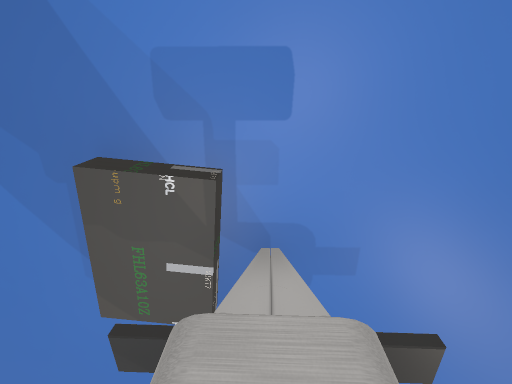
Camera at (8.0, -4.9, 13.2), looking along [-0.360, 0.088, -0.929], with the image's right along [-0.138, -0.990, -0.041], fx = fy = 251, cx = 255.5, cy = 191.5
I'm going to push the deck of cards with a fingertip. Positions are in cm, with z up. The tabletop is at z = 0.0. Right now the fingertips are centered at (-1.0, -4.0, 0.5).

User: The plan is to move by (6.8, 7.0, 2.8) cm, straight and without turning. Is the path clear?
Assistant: No.

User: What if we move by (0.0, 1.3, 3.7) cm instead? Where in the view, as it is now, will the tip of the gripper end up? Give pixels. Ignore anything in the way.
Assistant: (243, 306)
